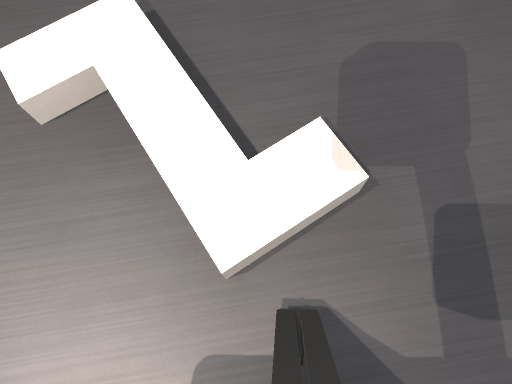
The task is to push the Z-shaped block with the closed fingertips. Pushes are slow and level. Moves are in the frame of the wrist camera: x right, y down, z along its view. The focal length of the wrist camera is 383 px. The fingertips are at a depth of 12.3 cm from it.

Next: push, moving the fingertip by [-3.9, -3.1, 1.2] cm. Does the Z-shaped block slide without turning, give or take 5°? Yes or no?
No
